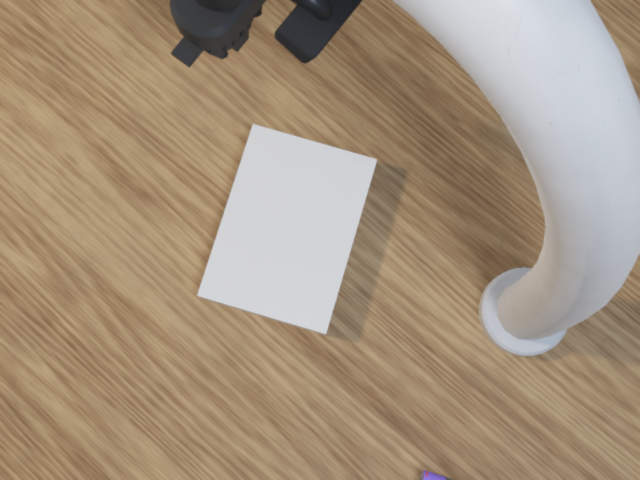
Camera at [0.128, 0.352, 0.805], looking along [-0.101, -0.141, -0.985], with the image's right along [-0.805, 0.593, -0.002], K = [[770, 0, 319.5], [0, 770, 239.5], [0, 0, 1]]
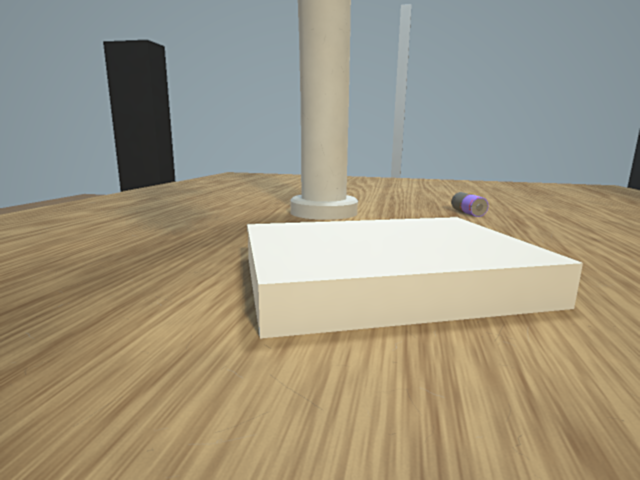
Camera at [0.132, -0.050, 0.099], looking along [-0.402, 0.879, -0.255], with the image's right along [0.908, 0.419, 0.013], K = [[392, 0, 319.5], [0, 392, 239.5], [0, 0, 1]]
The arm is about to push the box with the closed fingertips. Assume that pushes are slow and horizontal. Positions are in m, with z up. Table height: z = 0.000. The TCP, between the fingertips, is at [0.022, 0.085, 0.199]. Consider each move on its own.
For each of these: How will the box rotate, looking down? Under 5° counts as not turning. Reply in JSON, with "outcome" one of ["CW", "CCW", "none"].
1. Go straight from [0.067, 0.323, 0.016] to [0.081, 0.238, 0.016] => {"outcome": "CW"}
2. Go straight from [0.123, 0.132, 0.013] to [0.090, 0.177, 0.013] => {"outcome": "none"}
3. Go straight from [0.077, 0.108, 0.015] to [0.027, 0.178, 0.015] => {"outcome": "CW"}
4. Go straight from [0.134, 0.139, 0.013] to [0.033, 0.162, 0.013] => {"outcome": "CW"}
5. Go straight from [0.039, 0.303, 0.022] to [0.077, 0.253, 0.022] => {"outcome": "CW"}
